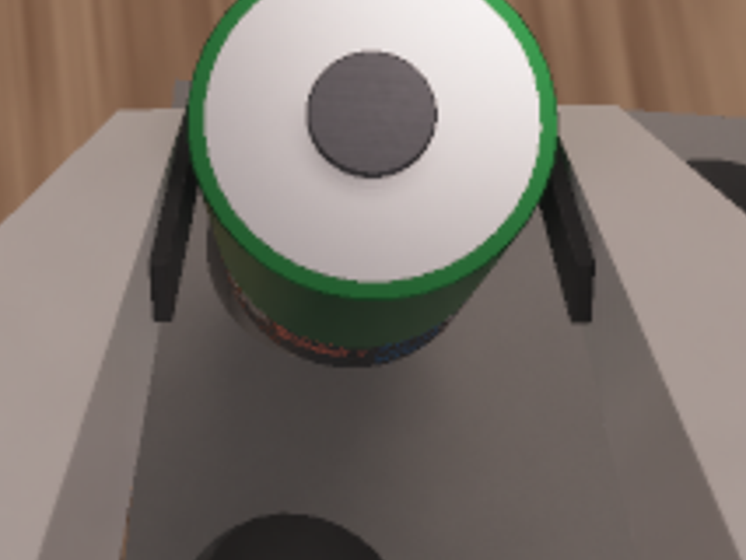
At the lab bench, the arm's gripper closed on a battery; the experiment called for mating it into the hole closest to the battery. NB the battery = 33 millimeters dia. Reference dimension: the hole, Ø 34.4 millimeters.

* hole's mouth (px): [321, 243]
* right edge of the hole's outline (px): [437, 241]
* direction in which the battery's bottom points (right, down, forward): [0.07, 0.25, 0.97]

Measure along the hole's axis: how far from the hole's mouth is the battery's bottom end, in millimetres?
Can't tell exactly from nearly end-on: about 17 to 40 mm. A look from the side would settle it.
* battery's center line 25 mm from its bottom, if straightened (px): [349, 205]
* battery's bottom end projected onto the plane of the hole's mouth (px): [349, 270]

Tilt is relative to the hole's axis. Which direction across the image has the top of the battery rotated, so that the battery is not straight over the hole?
Right

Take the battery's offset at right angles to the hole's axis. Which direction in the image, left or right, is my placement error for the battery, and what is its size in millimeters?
Right, 4.2 mm

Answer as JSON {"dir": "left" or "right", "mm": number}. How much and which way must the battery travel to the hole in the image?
{"dir": "left", "mm": 4.2}

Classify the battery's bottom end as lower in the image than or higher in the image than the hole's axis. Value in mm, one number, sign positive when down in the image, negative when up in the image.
4.0

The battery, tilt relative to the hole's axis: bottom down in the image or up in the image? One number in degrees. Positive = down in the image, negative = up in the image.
1

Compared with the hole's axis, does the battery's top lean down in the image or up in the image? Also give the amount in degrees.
1 deg up
